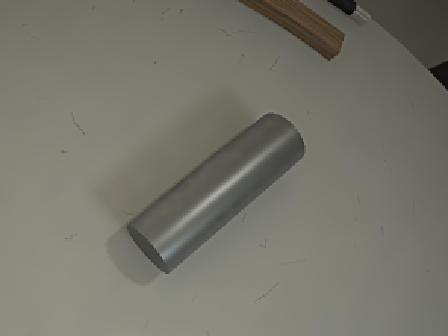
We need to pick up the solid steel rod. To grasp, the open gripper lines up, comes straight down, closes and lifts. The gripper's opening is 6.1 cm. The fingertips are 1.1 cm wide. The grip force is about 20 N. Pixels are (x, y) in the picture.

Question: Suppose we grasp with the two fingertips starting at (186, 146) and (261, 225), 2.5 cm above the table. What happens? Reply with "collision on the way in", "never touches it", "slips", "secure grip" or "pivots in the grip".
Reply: slips
